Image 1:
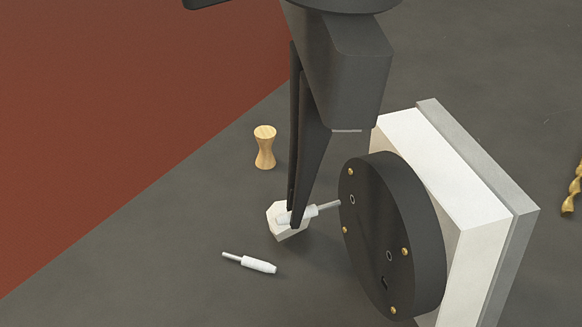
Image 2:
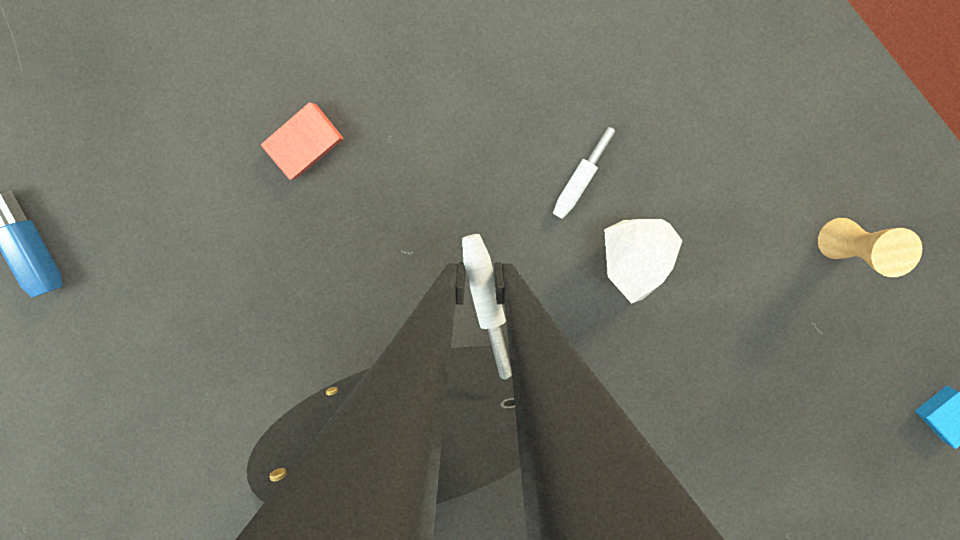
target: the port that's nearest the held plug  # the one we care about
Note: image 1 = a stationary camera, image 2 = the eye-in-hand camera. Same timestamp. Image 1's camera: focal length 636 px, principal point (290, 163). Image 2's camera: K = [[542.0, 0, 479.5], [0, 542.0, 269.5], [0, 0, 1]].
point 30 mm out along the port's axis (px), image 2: (493, 313)
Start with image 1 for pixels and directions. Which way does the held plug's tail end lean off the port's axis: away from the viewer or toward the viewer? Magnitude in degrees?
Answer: 1.9° toward
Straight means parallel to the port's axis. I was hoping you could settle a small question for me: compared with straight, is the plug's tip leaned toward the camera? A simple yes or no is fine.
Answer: No
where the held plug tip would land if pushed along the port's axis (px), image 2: (511, 402)
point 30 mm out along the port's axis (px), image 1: (310, 210)
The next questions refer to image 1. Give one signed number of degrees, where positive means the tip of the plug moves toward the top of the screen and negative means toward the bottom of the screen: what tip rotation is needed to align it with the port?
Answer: -2.2
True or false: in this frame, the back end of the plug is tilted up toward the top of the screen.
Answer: False
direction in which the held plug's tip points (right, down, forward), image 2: [0.24, 0.95, 0.20]
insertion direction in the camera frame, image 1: [0.94, -0.22, 0.28]
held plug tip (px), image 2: (506, 377)
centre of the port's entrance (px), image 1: (352, 199)
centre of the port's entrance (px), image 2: (510, 403)
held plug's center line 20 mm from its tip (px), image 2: (491, 317)
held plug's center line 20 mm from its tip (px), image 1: (312, 210)
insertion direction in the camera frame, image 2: [0.19, 0.96, 0.21]
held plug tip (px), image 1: (340, 202)
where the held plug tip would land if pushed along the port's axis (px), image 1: (352, 199)
